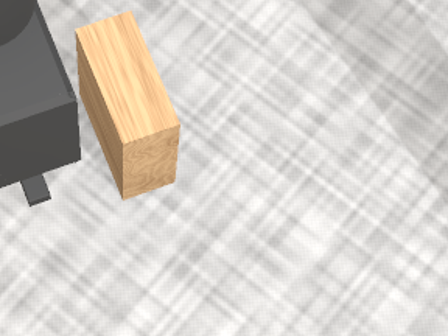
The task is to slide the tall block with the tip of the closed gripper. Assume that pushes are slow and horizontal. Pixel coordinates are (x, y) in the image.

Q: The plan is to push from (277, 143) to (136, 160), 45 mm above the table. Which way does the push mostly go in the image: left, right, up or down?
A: left

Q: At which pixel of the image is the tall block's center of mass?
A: (126, 108)

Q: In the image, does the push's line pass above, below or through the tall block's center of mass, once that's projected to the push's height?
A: Below it

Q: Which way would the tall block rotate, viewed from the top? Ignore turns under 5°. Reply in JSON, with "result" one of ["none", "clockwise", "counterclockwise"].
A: {"result": "clockwise"}
